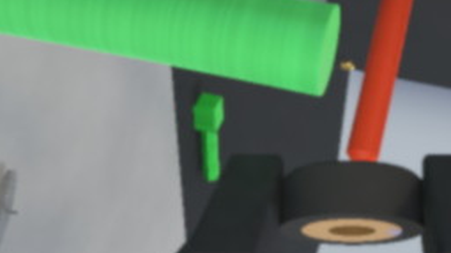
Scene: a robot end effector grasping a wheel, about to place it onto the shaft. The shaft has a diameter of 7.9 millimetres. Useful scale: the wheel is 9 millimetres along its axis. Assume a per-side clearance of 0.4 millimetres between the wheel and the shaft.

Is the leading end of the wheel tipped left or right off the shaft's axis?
left
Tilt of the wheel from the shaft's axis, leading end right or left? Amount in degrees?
left, 12°
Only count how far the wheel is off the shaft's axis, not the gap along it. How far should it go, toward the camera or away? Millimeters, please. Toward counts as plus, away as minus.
-34 mm
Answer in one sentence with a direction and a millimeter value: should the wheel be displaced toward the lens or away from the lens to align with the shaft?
It should be displaced 34 mm away from the lens.
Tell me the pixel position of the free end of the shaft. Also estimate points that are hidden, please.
(360, 161)
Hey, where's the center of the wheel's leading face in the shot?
(352, 179)
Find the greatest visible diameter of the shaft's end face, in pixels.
22 px
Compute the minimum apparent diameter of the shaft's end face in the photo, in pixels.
6 px
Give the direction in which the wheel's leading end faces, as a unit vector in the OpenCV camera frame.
[0.00, -0.89, 0.46]
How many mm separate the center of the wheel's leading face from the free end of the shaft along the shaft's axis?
14 mm
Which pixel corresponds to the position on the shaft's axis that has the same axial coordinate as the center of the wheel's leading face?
(347, 220)
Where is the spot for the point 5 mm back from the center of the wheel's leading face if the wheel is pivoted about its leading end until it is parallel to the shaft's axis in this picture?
(346, 205)
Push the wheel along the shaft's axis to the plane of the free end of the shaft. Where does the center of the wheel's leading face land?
(368, 110)
